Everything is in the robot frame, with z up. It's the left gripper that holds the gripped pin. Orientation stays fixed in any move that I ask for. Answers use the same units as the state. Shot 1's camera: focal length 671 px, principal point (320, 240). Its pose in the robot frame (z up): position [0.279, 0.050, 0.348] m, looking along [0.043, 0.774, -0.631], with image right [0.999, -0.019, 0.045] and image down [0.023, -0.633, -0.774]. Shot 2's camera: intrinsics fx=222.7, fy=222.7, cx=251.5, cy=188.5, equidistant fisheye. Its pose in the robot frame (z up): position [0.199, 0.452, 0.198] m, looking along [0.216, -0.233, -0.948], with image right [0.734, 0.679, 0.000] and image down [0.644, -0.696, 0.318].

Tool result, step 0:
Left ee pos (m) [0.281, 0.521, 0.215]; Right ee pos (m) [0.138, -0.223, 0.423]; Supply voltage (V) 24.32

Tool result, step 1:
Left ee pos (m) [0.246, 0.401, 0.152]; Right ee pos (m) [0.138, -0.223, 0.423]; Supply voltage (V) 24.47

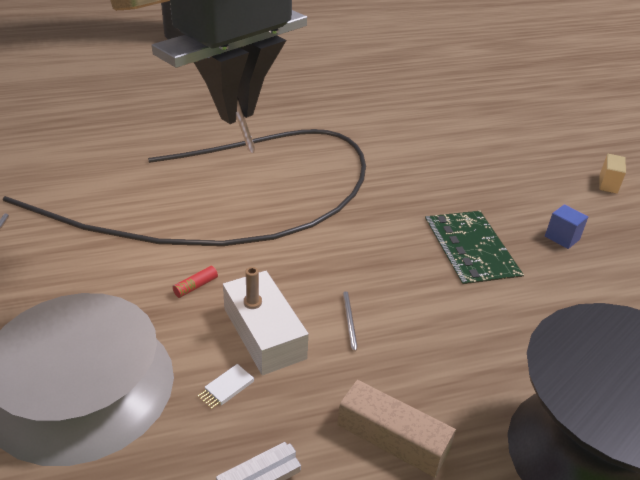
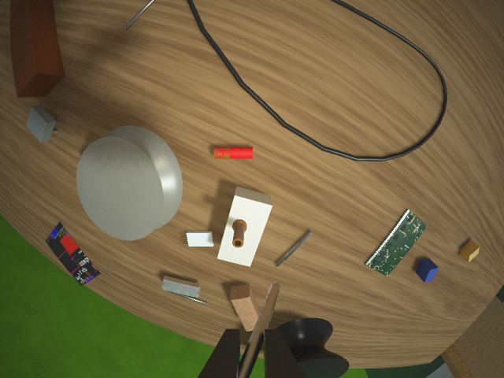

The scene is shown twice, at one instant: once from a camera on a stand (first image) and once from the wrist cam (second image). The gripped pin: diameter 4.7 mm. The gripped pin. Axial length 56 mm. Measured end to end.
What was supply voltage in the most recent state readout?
24.47 V

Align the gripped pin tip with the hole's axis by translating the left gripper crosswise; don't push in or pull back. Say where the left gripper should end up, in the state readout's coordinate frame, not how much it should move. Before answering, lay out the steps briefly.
Now at [0.246, 0.401, 0.152]
Move by [0.000, -0.032, 0.000]
x: 0.246 + 0.000 = 0.246
y: 0.401 - 0.032 = 0.369
z: 0.152 + 0.000 = 0.152
Answer: [0.246, 0.369, 0.152]
